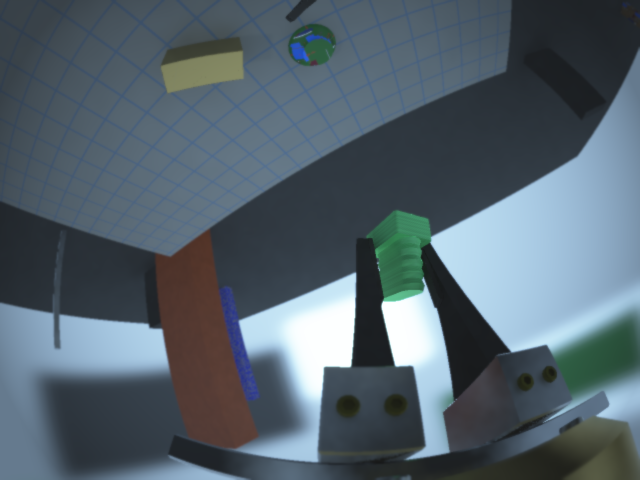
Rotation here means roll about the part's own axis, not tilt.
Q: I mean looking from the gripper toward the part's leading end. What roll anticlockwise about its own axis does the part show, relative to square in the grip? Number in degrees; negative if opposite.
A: -19
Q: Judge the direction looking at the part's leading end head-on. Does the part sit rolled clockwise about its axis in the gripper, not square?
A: no
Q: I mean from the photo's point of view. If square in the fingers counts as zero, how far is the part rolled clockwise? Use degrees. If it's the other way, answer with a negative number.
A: +19
